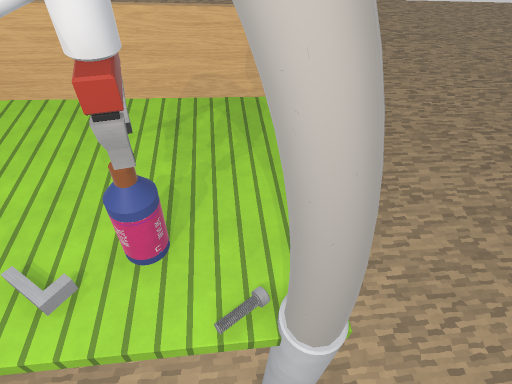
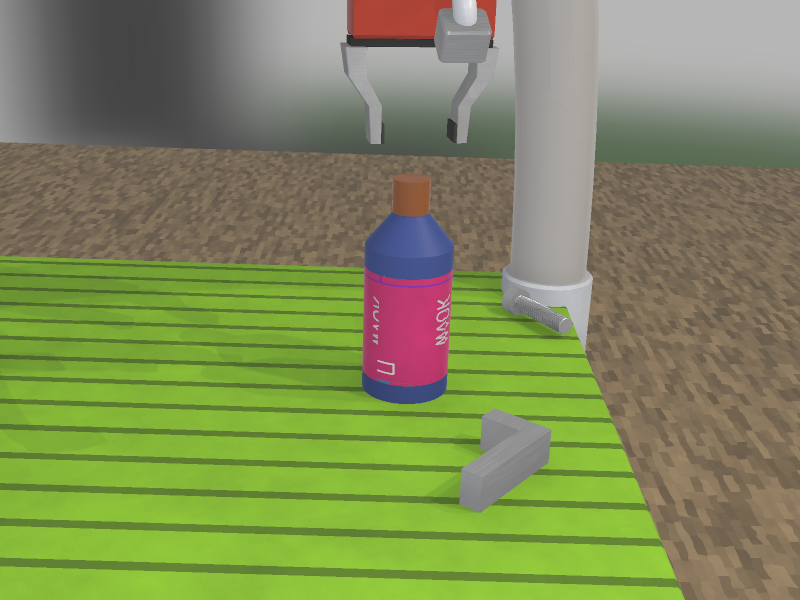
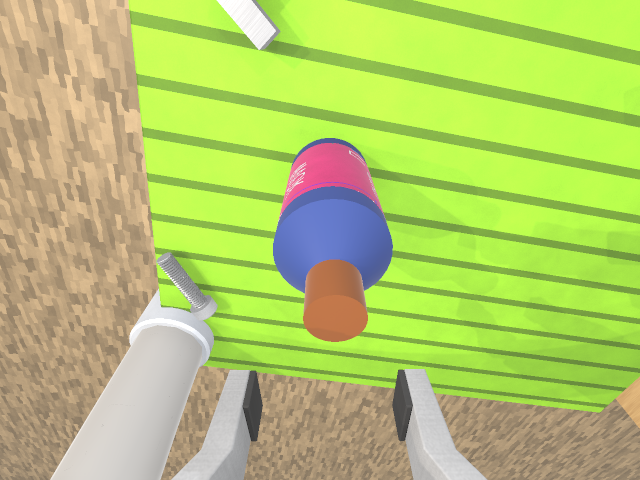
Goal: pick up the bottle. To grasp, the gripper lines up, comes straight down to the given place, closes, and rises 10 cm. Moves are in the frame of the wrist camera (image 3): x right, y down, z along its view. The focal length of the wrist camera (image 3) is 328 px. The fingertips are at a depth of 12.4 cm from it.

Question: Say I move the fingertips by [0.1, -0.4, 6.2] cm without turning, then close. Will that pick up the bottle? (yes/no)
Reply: no

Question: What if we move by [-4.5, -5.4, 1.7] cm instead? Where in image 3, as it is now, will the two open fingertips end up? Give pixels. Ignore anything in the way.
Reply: [162, 245] and [280, 243]
